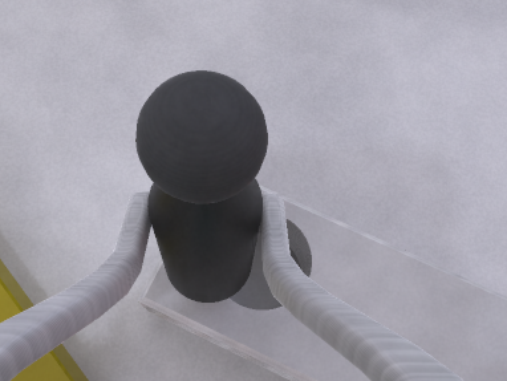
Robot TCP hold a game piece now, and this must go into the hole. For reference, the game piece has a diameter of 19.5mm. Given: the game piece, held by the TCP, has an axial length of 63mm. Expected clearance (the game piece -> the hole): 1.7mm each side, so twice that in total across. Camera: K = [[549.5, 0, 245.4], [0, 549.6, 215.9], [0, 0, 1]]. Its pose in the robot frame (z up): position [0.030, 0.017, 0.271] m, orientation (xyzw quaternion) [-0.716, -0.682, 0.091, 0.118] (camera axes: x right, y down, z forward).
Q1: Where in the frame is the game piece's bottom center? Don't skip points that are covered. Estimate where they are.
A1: (208, 260)
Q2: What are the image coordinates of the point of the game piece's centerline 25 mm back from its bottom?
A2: (206, 219)
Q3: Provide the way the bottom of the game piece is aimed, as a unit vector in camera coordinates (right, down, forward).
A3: [-0.05, 0.38, 0.93]
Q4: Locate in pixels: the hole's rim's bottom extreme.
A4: (262, 310)
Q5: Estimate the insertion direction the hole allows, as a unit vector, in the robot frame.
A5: [0.00, 0.00, -1.00]
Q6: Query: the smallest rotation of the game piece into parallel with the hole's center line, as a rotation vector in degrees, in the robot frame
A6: [1, 5, 0]
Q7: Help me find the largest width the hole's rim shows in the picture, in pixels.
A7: 101
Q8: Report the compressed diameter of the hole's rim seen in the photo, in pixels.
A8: 98
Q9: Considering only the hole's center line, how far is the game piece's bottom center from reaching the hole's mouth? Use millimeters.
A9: Can't tell exactly from nearly end-on: about 0 to 12 mm. A side view would help.
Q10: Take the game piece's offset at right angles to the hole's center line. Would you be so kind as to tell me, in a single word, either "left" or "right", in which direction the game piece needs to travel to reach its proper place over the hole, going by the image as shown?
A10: right
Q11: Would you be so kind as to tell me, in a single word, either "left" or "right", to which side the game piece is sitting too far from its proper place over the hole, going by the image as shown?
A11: left
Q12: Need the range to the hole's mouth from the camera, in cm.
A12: 12.5 cm
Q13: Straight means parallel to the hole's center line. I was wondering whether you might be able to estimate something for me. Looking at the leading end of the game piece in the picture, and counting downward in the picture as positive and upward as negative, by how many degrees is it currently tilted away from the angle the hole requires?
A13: +5°
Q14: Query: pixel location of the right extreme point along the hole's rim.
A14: (311, 259)
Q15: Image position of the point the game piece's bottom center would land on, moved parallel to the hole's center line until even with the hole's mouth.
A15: (208, 261)
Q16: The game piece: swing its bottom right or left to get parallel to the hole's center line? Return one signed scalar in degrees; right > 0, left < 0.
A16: 1
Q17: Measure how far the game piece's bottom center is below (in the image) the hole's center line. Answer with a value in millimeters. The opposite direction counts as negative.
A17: 0.6
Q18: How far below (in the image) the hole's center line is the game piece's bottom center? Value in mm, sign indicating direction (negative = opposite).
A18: 0.6
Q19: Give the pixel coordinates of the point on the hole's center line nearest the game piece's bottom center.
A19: (262, 258)
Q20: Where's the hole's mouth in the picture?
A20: (261, 259)
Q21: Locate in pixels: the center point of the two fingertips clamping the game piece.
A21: (207, 201)
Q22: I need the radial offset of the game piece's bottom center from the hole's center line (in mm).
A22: 12.0
